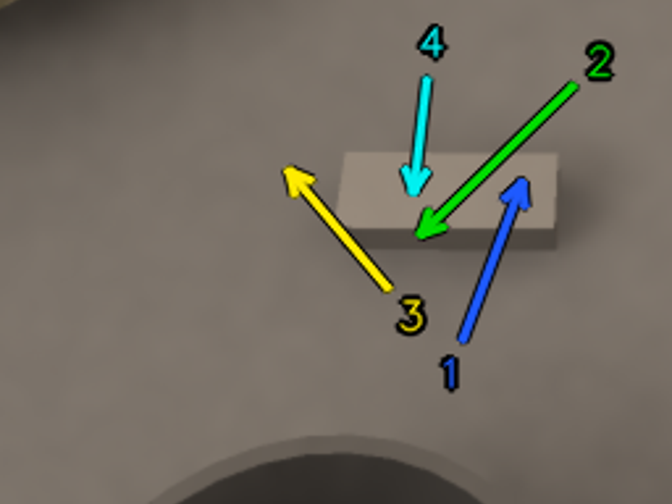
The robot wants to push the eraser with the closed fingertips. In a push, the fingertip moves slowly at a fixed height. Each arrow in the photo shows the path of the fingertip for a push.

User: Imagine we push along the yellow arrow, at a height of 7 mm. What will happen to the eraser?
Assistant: It slides, and turns clockwise by about 25° (seen from above).
